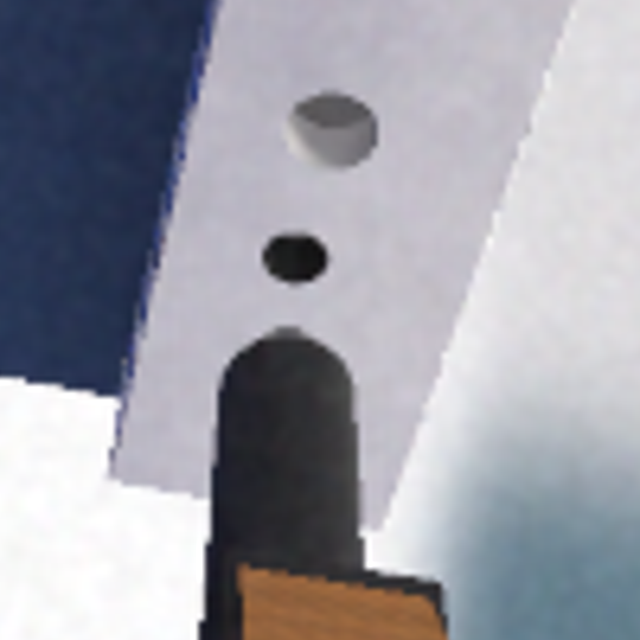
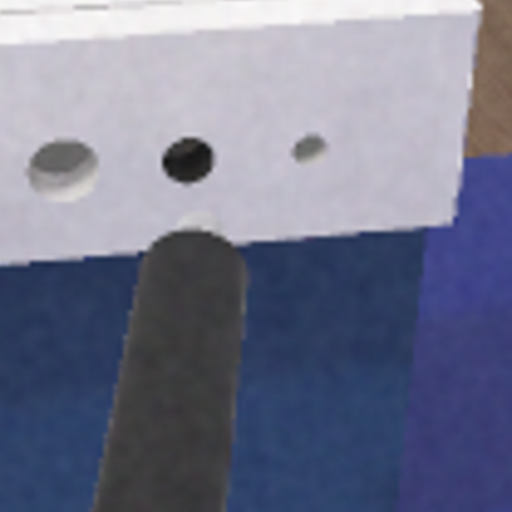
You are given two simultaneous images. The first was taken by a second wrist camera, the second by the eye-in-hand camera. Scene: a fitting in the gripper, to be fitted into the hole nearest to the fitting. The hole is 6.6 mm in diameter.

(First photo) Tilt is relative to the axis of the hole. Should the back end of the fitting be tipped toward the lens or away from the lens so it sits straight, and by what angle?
Away from the lens, 15°
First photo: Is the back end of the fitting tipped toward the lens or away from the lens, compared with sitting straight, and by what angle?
Toward the lens, 15°
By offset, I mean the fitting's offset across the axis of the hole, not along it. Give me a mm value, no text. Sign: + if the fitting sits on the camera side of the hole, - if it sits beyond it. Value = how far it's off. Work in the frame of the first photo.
1.5
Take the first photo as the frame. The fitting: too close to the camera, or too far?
Too close
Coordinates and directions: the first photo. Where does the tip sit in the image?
(287, 352)
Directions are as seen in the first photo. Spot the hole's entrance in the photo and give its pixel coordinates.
(295, 258)
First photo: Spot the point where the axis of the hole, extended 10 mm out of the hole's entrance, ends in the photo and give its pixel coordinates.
(291, 321)
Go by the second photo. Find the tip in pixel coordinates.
(200, 231)
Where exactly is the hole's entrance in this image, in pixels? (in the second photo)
(188, 160)
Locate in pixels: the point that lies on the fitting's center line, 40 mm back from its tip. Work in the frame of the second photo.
(167, 456)
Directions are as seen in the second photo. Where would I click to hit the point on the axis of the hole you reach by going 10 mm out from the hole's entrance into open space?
(202, 200)
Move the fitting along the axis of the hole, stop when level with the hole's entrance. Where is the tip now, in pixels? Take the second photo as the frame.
(177, 164)
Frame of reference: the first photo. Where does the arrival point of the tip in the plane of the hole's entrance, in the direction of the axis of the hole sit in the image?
(294, 247)
